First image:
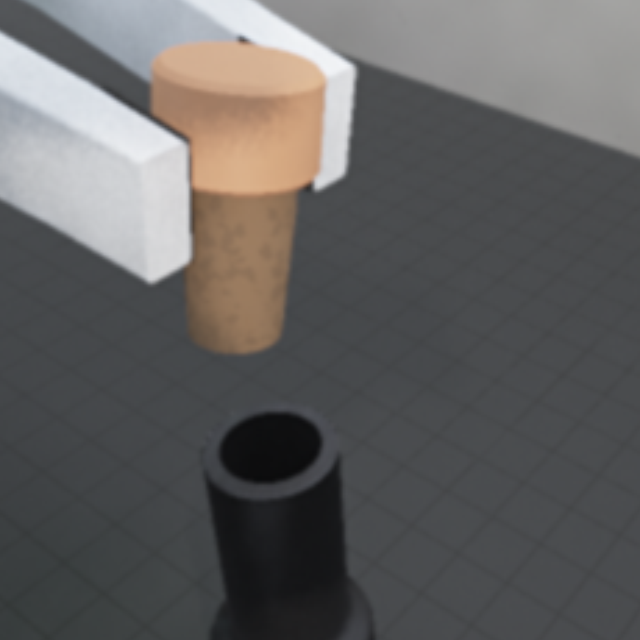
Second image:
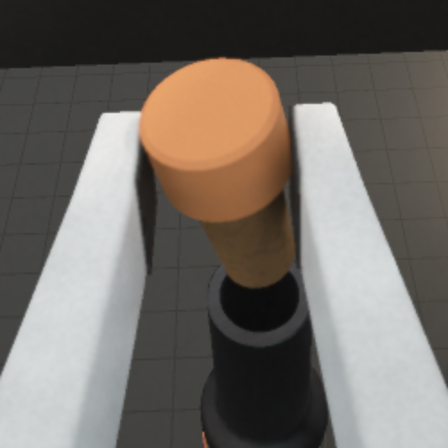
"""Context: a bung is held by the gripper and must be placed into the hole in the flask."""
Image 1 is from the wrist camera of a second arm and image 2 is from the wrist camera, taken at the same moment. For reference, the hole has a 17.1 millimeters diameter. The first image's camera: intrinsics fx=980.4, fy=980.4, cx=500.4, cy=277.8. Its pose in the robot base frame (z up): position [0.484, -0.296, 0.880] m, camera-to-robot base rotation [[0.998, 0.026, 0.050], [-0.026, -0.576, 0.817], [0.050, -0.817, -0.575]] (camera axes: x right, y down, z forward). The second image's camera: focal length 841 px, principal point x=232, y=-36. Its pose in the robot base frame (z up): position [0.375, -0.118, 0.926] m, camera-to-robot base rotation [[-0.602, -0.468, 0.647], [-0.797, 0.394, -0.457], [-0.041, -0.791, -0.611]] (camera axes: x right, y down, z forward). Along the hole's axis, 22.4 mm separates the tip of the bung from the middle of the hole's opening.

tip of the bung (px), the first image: x=235, y=329
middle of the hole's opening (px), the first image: x=271, y=446
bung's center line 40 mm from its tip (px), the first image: x=241, y=79
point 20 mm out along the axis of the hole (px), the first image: x=260, y=353
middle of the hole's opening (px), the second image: x=259, y=294
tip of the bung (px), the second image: x=258, y=253
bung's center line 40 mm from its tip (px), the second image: x=210, y=116
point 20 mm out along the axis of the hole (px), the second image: x=257, y=238
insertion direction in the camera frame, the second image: [0.04, 0.79, 0.61]
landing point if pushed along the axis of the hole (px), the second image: x=261, y=316
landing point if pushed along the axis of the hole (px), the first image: x=249, y=433
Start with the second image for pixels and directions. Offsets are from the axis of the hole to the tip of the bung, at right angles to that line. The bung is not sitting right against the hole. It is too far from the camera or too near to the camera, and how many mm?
Too near to the camera, by 5 mm.
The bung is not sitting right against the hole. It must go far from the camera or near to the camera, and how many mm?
Far from the camera, by 5 mm.
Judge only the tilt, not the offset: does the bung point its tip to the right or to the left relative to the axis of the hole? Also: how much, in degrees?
right, 10 deg
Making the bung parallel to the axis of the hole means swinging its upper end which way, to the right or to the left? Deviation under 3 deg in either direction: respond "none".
right
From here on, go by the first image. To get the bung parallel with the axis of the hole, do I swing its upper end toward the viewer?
yes
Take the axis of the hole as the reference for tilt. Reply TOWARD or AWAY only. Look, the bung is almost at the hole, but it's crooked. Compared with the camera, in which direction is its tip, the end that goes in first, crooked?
TOWARD
